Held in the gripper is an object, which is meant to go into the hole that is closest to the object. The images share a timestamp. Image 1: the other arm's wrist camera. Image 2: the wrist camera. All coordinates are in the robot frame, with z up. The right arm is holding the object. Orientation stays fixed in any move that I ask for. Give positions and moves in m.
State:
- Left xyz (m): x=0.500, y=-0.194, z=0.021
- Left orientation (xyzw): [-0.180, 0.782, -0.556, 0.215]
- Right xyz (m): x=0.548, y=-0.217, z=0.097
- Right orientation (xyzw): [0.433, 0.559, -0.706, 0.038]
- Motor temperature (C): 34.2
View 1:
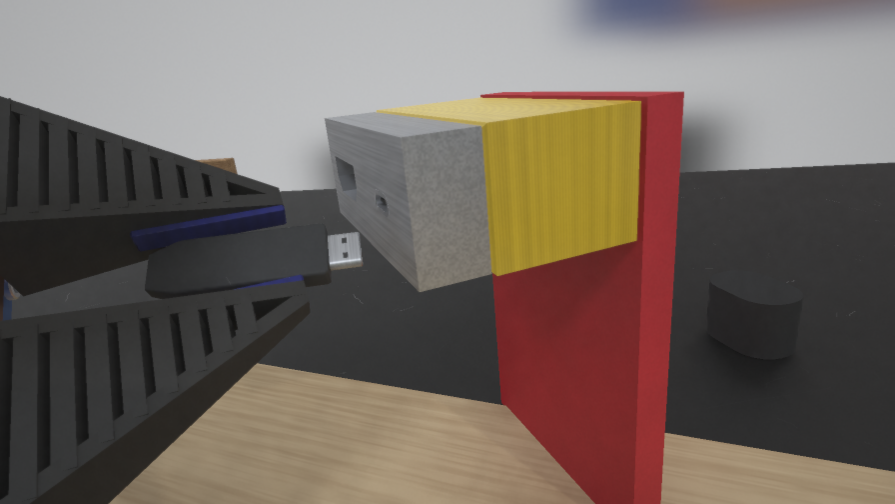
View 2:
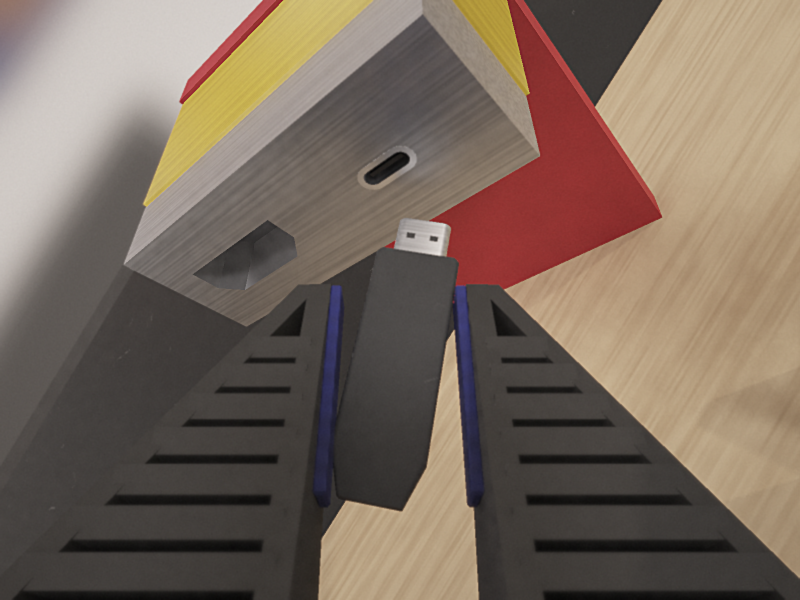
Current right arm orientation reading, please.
[0.433, 0.559, -0.706, 0.038]
